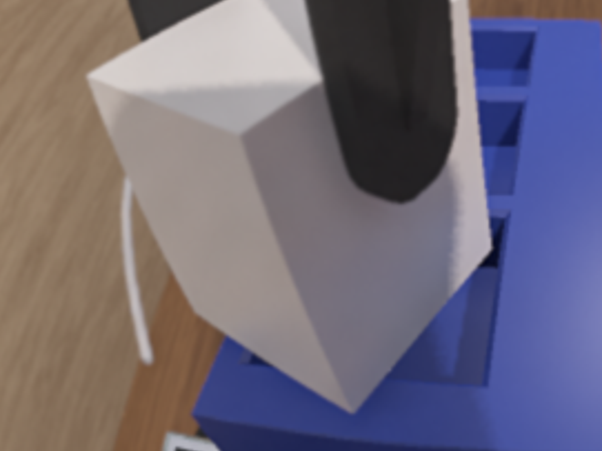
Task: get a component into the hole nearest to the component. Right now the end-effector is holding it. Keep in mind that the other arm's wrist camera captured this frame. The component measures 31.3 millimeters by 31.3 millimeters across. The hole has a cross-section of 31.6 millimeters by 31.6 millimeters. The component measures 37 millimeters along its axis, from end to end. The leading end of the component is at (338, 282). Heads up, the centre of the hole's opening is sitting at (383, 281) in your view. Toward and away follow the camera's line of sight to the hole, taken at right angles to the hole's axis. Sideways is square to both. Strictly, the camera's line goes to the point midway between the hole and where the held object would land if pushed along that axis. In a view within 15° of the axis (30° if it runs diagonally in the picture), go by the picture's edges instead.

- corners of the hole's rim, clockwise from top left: (316, 206), (505, 212), (481, 381), (245, 359)
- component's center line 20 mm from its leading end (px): (300, 163)
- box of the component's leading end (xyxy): [194, 190, 491, 414]
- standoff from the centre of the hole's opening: 1.4 mm
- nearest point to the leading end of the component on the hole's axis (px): (381, 274)
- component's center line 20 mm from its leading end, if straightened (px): (303, 163)
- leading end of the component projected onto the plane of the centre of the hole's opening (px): (341, 289)
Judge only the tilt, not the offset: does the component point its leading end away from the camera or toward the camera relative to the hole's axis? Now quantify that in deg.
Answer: toward, 1°
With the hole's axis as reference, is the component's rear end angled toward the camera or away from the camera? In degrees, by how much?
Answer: away, 1°
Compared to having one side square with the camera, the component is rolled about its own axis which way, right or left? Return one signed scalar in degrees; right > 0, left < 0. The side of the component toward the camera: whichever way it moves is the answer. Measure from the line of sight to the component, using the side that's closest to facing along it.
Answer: 35
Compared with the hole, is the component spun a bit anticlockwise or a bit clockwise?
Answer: clockwise
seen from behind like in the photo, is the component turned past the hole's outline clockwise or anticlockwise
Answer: clockwise
